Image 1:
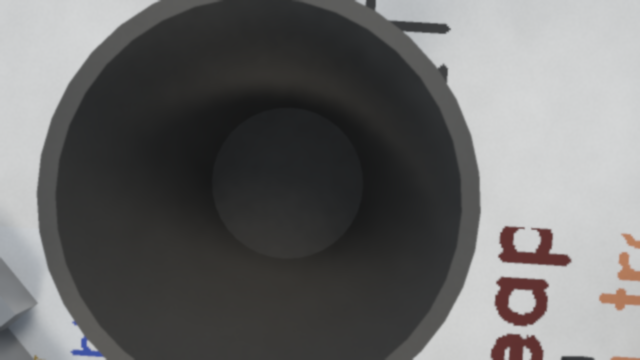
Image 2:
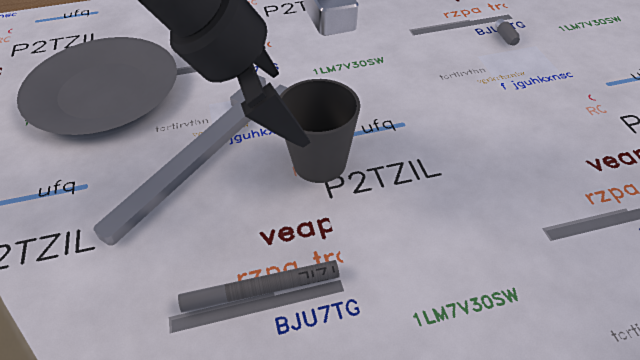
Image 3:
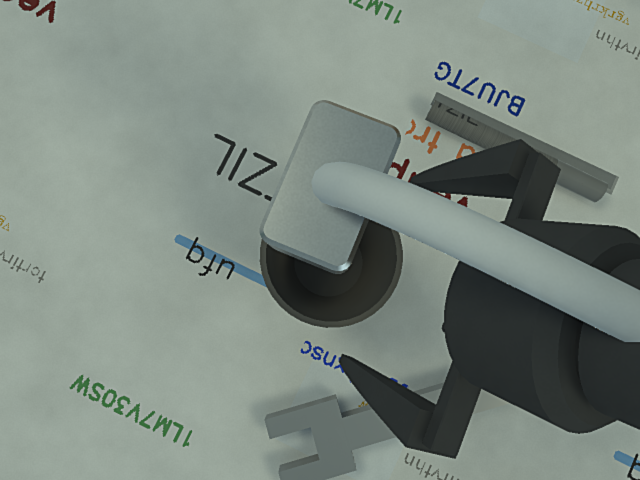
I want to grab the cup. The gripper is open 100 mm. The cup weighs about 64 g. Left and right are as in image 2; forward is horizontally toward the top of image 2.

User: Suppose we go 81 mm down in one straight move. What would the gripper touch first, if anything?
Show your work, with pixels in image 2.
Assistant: Path of the gripper's tip: (290, 107) to (295, 164)
Height above the table: 90 mm to 9 mm
Nothing is in the way.
Answer: Nothing
